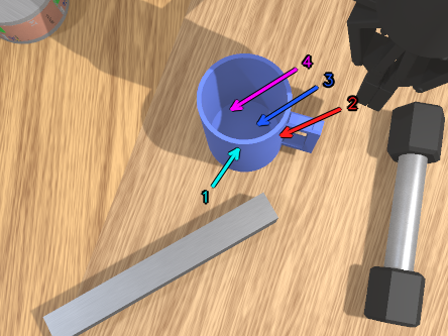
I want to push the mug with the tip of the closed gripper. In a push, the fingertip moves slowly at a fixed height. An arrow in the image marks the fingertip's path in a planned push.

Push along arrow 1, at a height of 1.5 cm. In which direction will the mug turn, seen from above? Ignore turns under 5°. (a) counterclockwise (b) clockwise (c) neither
c
